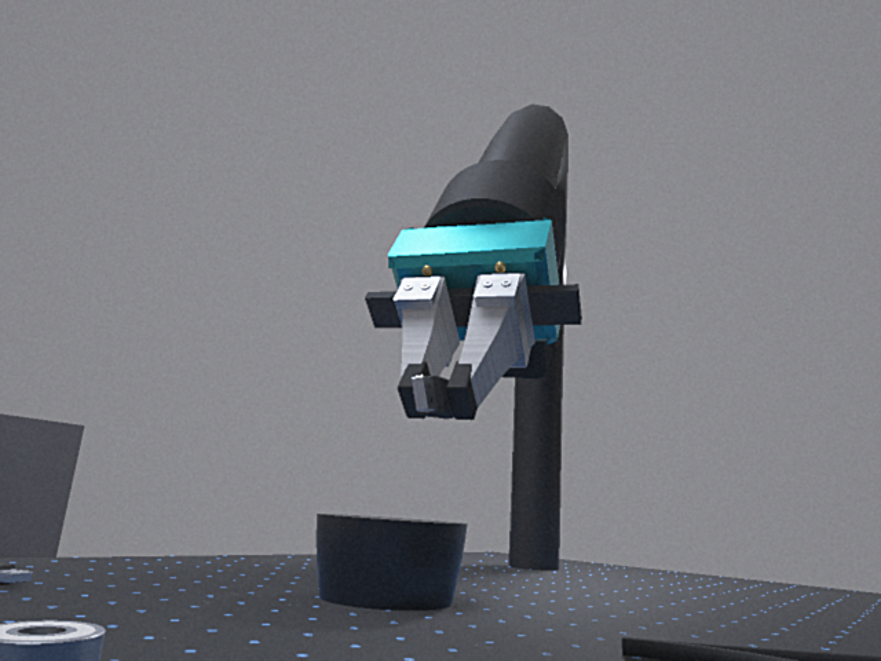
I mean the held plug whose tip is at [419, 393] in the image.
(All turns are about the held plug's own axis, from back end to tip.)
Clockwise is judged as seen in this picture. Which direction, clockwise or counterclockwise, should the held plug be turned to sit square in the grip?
clockwise
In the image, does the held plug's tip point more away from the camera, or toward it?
toward
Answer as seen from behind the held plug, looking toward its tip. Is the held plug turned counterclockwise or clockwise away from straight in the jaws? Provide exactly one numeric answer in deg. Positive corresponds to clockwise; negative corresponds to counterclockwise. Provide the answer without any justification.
12
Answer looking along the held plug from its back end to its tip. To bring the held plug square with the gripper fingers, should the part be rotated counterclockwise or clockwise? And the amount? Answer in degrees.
counterclockwise, 12°
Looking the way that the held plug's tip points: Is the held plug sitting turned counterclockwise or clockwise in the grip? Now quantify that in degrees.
clockwise, 12°
